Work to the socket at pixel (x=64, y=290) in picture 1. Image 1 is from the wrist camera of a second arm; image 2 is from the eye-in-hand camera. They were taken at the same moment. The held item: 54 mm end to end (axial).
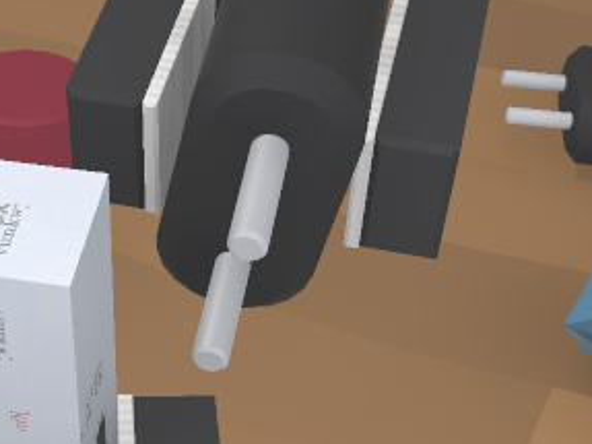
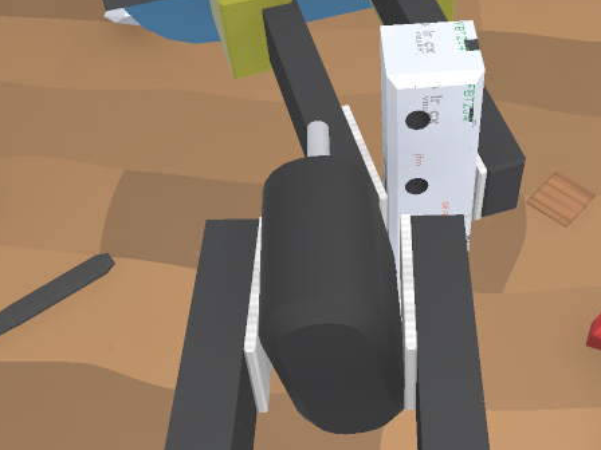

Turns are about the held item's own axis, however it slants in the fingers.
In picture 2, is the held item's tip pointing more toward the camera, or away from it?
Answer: Away
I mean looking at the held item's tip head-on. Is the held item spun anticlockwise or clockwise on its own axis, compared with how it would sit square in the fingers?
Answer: Clockwise
